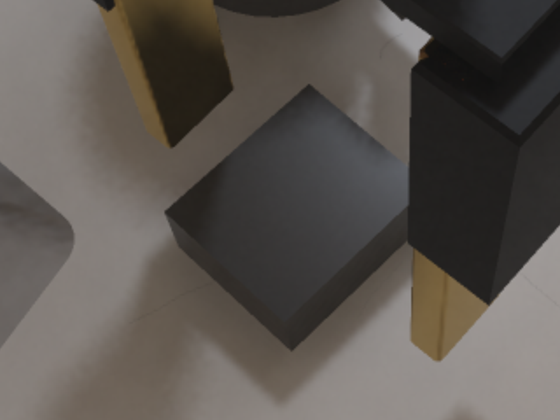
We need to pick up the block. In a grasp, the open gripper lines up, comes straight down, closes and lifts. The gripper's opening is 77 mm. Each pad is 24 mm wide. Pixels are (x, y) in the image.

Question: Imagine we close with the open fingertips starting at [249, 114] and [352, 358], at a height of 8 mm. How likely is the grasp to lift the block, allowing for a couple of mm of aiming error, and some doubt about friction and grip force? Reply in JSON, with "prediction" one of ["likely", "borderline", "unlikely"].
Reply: {"prediction": "likely"}
